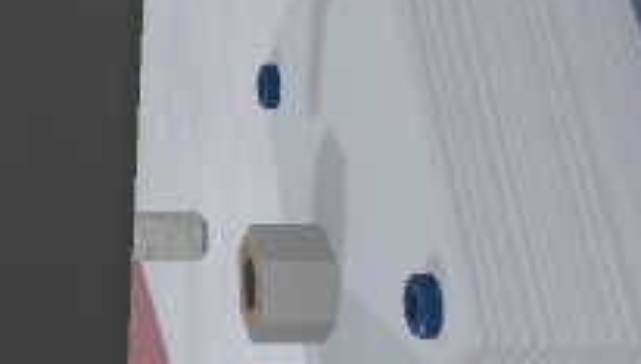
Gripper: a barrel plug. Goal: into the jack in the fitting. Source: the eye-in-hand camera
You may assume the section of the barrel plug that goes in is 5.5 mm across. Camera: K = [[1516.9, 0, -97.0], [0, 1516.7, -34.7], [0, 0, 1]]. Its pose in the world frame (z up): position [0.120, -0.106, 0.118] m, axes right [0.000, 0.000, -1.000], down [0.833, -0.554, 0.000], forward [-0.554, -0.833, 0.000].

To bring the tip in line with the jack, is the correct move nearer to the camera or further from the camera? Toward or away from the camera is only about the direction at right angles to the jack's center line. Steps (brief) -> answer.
Tip at (205, 236), jack at (250, 283)
Gap along the axis ≈ 3.3 mm
Pushed straight in, it lands at (233, 236)
Its miss has a component of 14.1 px further from the camera
Scale that way ≈ 1.95 px/mm
Offset = 14.1 / 1.95 = 7.2 mm
=> nearer
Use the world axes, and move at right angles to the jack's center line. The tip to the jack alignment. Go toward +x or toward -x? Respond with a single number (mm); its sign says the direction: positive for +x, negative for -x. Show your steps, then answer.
Move toward the bottom of the picture ≈ 5.3 mm, along [0.92, -0.39, 0.00]
Move further from the camera ≈ -7.3 mm, along [-0.39, -0.92, 0.00]
x: 5.3 × 0.92 + -7.3 × -0.39 = 7.7 mm
=> 7.7
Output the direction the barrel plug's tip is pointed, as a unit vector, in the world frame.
[0.00, 0.00, -1.00]
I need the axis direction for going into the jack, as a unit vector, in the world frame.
[0.00, 0.00, -1.00]
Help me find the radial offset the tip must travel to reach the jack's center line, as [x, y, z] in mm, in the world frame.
[7.6, 4.7, 0.0]
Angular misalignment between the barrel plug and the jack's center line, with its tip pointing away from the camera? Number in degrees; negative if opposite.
0
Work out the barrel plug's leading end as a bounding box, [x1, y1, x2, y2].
[202, 219, 208, 253]
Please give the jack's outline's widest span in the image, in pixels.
55 px
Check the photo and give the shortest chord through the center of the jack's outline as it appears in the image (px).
12 px
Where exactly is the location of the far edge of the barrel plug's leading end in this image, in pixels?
(202, 236)
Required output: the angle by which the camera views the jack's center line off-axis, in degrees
77°
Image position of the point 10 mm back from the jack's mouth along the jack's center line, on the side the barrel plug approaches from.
(158, 283)
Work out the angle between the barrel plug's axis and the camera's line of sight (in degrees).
79°
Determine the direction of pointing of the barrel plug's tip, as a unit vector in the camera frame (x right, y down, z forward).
[1.00, 0.00, 0.00]
